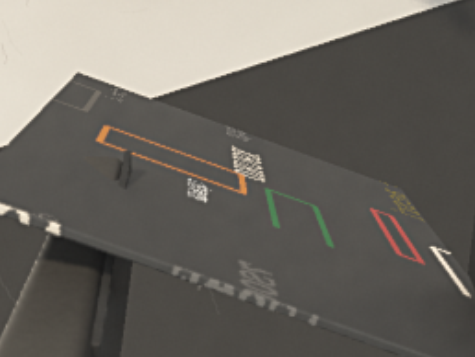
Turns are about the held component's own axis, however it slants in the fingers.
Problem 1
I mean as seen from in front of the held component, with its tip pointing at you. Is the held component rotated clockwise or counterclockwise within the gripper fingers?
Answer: Counterclockwise
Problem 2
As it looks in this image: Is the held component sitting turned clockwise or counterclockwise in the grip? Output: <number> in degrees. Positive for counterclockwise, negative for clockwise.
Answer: -19
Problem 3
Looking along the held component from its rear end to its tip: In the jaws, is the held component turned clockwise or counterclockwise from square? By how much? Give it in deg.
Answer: Clockwise, 19 degrees
